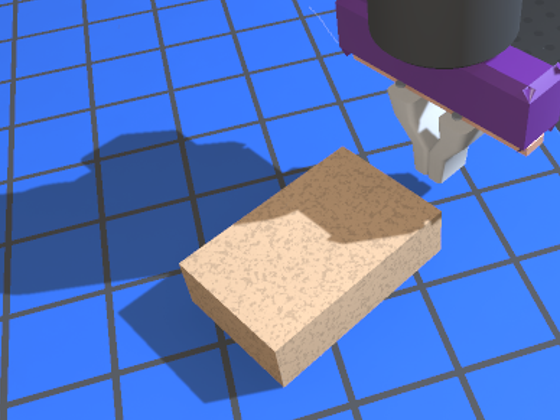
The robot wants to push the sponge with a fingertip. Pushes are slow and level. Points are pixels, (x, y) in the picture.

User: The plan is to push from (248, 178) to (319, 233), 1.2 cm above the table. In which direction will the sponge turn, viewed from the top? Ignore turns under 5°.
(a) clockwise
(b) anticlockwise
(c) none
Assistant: a
